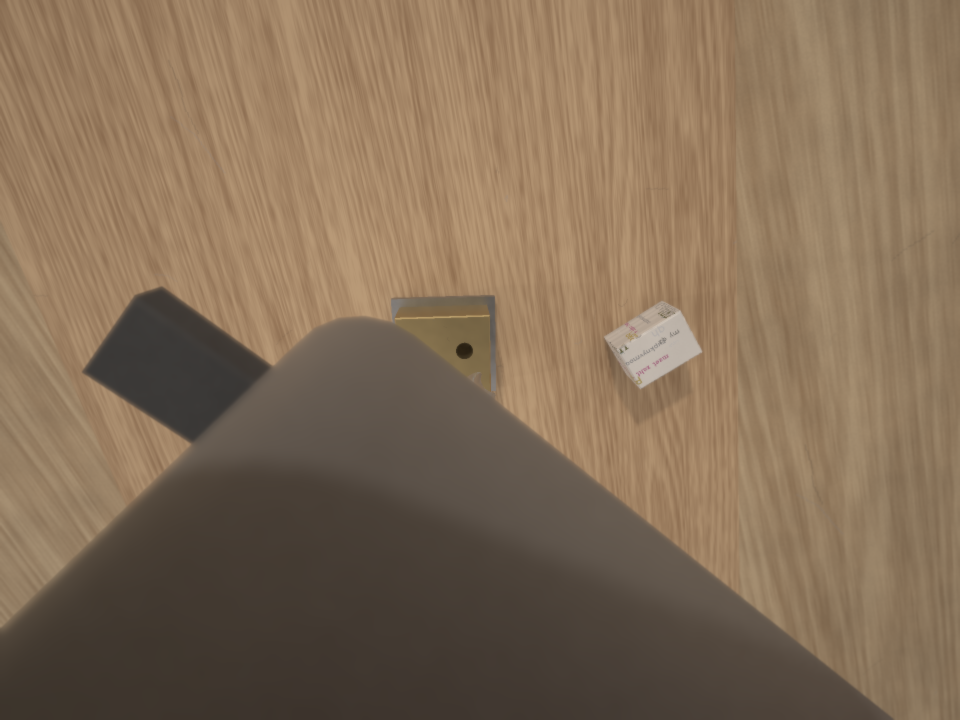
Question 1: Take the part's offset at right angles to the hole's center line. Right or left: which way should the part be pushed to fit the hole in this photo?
It should be pushed to the left.
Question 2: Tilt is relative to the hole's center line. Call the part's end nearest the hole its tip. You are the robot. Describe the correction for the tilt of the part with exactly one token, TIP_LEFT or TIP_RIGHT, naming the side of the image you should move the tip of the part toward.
TIP_RIGHT
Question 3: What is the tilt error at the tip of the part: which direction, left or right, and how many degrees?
Left, 11°
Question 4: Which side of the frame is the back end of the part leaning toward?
Right
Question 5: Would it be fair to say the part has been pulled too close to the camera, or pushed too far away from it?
pulled
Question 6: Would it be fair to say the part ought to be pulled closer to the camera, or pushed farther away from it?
pushed
